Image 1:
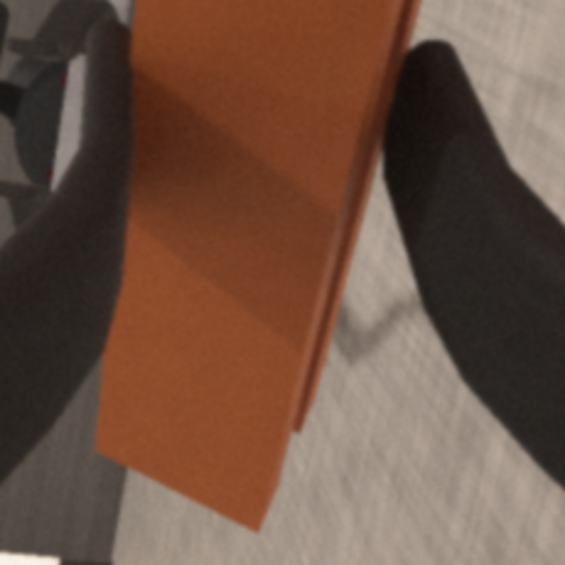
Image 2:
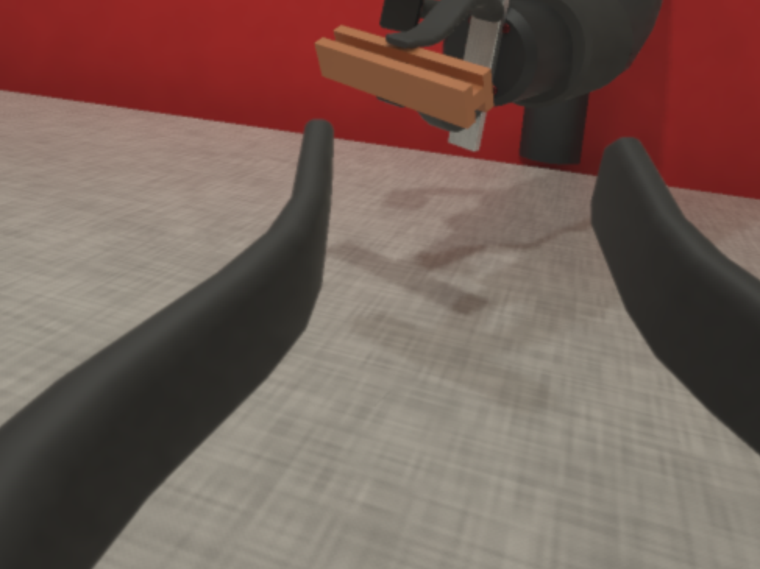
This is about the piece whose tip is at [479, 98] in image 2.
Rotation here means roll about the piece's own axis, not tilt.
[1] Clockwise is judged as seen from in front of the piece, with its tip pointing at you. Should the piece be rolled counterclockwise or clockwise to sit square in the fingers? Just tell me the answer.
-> Clockwise
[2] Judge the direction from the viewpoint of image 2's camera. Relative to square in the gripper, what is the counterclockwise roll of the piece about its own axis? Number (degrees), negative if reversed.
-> 25
